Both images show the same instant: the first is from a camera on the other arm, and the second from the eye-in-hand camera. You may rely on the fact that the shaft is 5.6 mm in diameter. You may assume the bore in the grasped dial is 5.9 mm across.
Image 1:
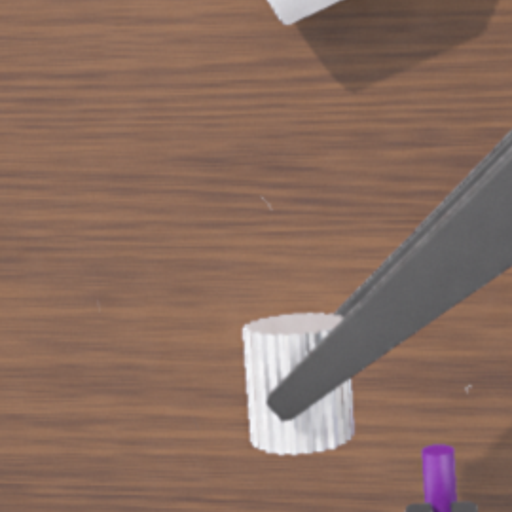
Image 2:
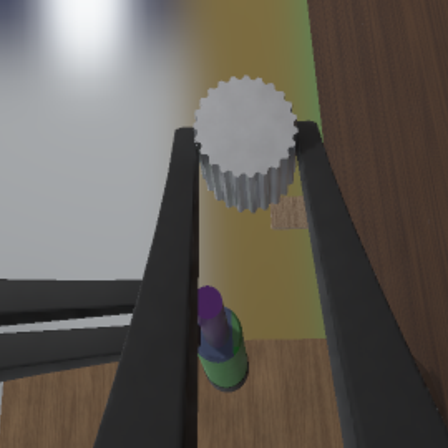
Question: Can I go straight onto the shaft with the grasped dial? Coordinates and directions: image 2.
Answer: No. Shift the grasped dial 9.1 mm left and 25.0 mm down in the image. Then guide it straight on.

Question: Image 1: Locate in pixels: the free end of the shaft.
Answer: [437, 450]

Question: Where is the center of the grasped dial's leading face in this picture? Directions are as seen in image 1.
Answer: [302, 436]

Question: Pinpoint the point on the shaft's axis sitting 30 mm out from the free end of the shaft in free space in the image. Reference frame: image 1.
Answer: [428, 279]

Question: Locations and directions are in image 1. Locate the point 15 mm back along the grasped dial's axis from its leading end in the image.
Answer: [297, 357]

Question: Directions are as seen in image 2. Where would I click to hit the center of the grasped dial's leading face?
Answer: [248, 163]

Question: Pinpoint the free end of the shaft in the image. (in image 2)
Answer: [207, 302]

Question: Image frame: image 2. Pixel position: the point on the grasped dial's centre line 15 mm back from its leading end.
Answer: [245, 137]

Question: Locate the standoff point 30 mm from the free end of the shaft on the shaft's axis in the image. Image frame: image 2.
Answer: [195, 262]

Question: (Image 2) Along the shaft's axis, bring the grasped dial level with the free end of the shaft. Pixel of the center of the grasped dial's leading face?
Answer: [248, 164]

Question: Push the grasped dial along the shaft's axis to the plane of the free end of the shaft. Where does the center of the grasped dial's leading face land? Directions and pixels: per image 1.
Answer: [303, 437]
